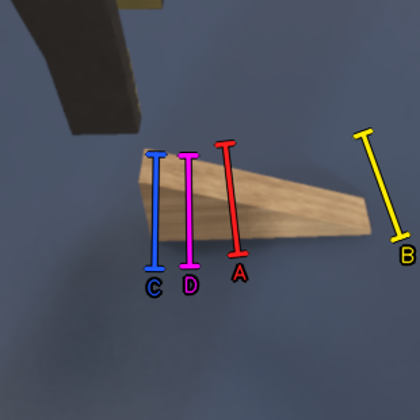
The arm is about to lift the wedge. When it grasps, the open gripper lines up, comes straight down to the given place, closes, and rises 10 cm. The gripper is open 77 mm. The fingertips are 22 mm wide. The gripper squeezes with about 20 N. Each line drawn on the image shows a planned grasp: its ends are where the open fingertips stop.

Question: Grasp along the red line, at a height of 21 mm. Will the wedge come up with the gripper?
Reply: Yes
